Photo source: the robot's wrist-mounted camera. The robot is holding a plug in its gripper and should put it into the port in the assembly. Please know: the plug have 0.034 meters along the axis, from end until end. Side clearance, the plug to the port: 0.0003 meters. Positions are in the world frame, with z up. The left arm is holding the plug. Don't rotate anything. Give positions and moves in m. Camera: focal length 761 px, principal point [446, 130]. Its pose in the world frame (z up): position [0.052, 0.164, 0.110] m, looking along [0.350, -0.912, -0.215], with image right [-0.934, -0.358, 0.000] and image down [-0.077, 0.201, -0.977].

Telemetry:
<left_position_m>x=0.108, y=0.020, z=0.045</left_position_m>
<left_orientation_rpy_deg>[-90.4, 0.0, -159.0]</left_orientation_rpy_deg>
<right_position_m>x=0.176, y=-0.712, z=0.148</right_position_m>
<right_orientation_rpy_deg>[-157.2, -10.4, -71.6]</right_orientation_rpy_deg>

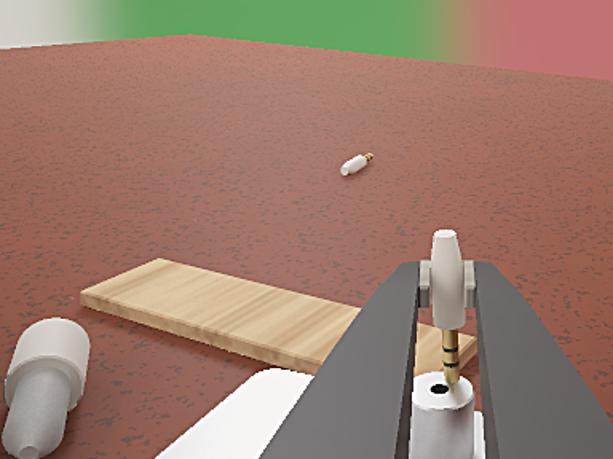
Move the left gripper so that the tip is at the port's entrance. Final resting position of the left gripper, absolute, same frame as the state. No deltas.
x=0.110, y=0.024, z=0.045

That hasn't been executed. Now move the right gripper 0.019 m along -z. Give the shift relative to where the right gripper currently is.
x=0.000, y=0.000, z=-0.019
